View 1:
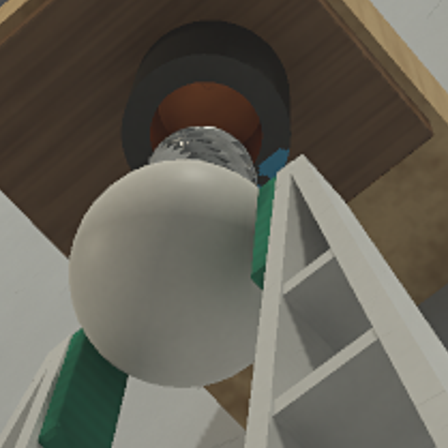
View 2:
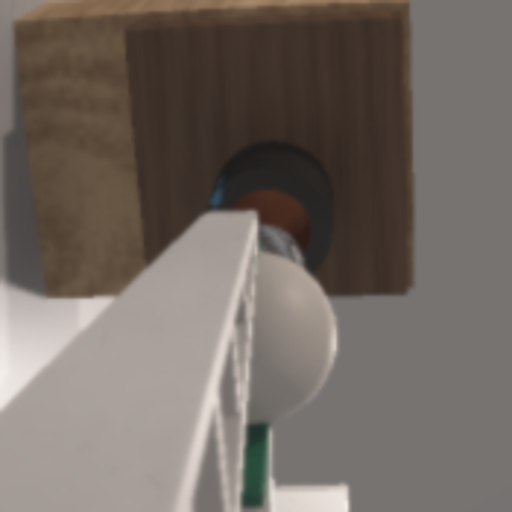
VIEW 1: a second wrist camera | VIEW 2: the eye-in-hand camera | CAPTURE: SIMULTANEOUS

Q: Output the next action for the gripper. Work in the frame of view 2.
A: It's lined up and straight, so guide it straight in.
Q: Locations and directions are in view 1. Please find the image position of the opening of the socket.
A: (206, 135)
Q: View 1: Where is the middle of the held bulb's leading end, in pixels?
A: (201, 175)
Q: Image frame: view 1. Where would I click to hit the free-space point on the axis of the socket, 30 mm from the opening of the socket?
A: (191, 238)
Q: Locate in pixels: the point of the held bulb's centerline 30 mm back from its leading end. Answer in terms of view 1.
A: (178, 296)
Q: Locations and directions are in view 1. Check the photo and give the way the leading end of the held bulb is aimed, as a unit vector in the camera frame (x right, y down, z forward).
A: [0.00, -0.33, 0.94]
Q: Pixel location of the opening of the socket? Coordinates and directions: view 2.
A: (267, 230)
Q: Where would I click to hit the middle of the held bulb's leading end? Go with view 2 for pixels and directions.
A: (261, 261)
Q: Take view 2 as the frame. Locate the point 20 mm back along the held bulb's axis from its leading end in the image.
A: (252, 319)
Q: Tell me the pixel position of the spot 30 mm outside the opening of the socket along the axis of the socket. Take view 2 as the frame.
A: (253, 313)
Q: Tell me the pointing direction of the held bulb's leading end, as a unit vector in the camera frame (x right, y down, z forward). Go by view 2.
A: [0.00, -0.33, 0.94]
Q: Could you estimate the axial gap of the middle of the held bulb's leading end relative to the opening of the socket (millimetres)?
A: 12.6 mm
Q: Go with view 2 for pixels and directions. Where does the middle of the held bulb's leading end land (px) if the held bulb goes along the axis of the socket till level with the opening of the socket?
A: (266, 230)
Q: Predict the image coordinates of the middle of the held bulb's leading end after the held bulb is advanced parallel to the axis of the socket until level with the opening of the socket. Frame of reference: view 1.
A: (207, 136)
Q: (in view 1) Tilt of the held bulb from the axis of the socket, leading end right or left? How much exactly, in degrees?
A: Right, 1°
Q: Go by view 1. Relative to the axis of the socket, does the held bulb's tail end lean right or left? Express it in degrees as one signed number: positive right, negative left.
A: -1
